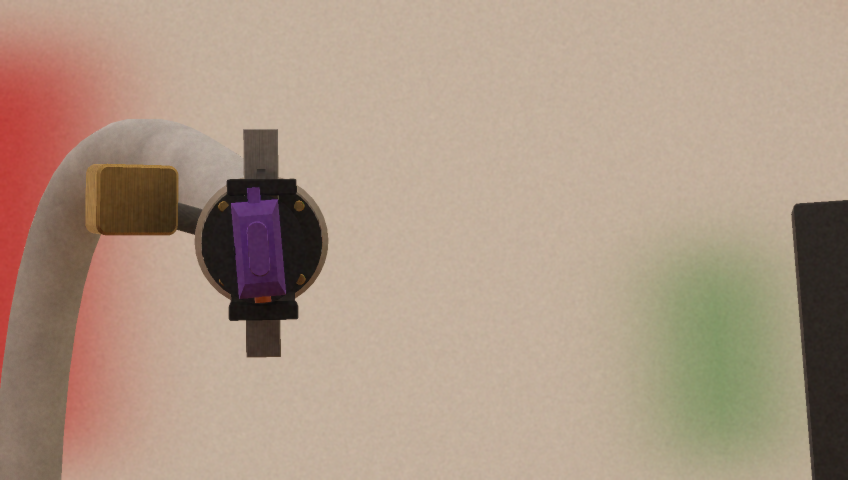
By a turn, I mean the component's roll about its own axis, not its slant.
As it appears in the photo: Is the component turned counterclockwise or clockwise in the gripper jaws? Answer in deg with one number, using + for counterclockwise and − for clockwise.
4
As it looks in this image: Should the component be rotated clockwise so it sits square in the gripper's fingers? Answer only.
yes
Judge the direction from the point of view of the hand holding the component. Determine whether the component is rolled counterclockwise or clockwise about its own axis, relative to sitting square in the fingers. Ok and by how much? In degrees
clockwise, 4°
